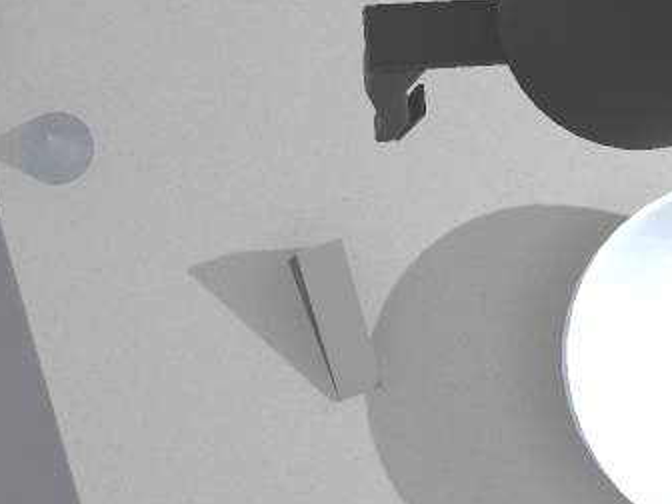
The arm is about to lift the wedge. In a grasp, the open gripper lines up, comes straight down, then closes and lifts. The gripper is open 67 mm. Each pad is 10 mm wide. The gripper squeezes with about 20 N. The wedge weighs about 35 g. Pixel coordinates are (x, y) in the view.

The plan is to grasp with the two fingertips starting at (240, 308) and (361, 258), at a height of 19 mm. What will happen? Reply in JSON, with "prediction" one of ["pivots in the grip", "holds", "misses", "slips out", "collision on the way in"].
{"prediction": "holds"}
